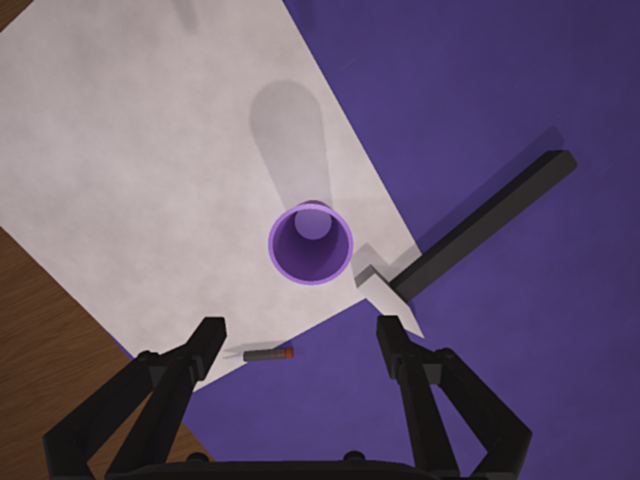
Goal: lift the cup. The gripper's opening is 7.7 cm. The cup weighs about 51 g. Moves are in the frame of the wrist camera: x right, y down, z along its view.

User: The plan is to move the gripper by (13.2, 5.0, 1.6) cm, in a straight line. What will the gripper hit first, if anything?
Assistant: Nothing

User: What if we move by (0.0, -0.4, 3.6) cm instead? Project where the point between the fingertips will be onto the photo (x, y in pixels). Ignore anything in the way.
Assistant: (305, 302)

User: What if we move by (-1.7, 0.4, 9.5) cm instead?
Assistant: (289, 295)
